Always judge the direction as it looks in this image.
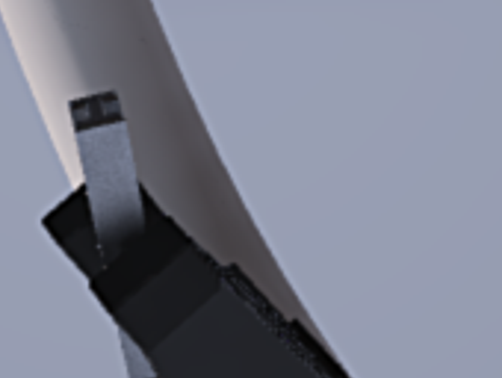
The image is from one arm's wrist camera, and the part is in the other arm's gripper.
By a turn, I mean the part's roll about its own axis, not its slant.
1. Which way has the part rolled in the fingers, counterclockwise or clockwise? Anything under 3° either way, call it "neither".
clockwise
